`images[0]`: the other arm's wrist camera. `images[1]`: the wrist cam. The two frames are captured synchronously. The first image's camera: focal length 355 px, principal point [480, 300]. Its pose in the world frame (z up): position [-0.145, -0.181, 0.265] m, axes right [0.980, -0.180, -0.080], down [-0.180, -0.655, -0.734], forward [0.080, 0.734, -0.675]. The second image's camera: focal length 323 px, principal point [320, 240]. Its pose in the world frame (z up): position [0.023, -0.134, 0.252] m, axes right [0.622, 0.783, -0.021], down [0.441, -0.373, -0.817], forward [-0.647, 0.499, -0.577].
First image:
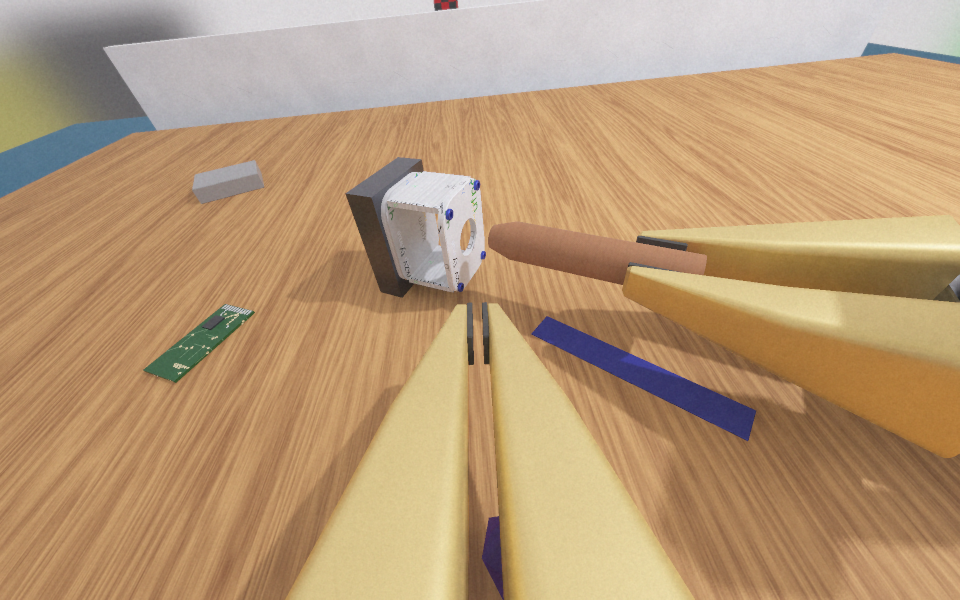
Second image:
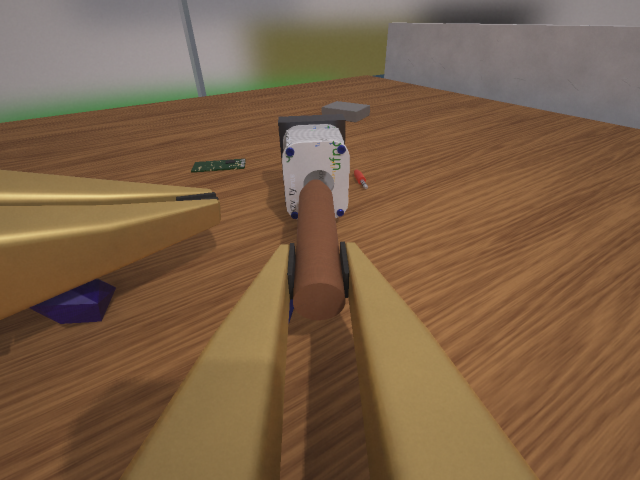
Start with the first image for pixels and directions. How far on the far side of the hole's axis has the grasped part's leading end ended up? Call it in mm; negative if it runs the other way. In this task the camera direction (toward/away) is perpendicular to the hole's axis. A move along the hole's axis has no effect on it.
-5.3
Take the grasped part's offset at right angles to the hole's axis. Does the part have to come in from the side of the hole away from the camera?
No
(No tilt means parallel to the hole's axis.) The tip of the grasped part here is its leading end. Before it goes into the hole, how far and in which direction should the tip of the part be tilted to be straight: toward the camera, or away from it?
2° toward the camera
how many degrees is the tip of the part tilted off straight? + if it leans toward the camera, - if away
-2°
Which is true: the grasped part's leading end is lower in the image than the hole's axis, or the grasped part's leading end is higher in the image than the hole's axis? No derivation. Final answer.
Higher
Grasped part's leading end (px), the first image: [493, 236]
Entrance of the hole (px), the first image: [468, 237]
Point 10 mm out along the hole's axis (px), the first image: [485, 240]
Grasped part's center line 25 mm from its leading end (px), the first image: [539, 245]
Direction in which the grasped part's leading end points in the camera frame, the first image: [-0.89, -0.25, 0.38]
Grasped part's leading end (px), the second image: [315, 188]
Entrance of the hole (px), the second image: [318, 184]
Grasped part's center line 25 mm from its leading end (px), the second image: [316, 209]
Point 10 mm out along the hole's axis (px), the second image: [319, 191]
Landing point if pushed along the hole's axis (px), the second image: [314, 177]
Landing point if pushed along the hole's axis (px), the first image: [465, 231]
